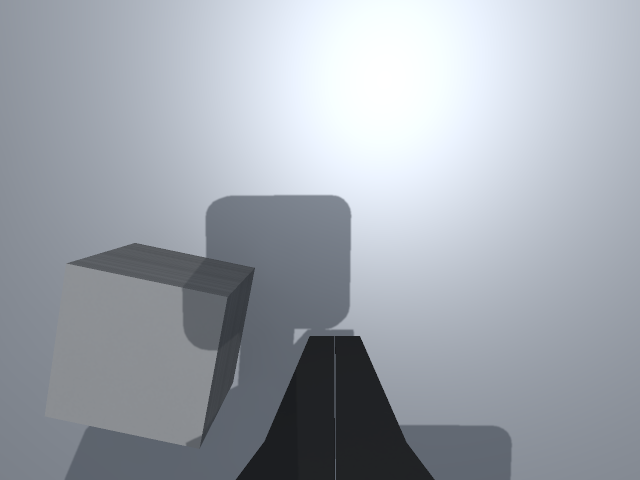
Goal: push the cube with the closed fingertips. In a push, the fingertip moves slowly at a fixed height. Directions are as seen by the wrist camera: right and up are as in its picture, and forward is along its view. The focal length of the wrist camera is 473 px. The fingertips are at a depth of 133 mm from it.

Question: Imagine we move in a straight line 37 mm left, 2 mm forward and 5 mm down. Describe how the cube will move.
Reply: It slides, and turns clockwise by about 25° (seen from above).
